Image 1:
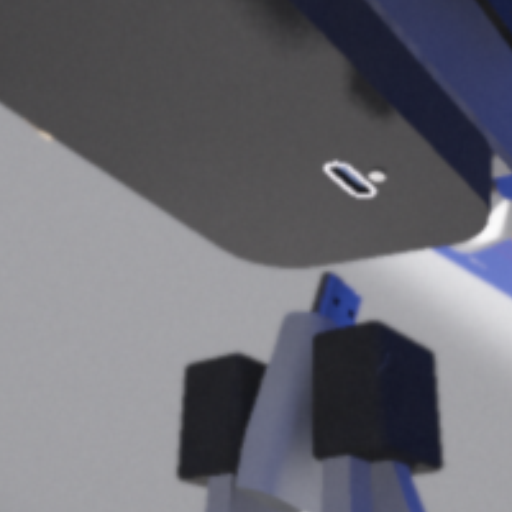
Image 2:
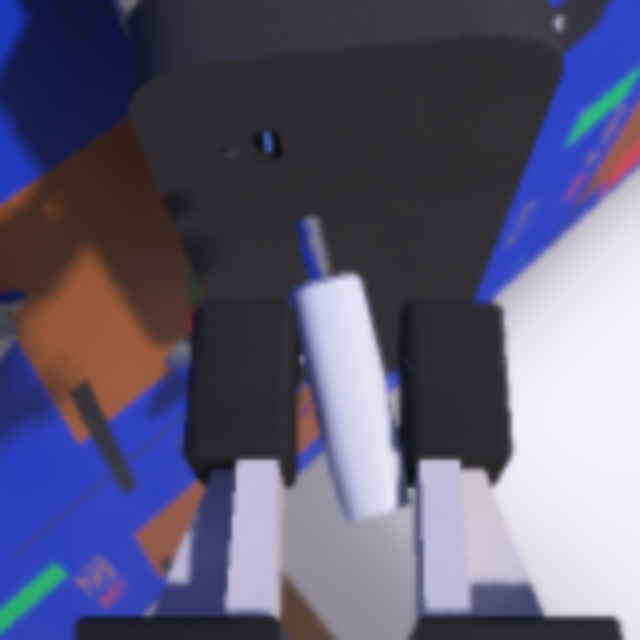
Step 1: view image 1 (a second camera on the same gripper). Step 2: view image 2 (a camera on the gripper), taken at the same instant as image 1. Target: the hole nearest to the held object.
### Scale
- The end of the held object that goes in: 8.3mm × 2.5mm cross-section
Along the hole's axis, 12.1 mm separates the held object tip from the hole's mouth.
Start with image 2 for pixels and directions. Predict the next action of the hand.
Swing the held object's tail end 7° to the left and 5° nearer to the camera, pivoting on its leading end. Move the held object 3.6 mm to the left and 6.3 mm further from the camera. Then push it straight in.
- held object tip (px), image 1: [342, 285]
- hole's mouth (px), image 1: [350, 180]
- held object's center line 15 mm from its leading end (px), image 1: [311, 392]
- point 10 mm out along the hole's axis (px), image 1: [341, 247]
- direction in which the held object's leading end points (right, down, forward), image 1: [0.28, -0.83, 0.49]
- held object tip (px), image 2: [308, 226]
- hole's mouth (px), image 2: [268, 147]
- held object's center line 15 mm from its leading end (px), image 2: [342, 369]
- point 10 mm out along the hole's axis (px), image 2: [275, 230]
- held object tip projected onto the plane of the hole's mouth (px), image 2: [298, 121]
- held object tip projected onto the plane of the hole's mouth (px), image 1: [352, 205]
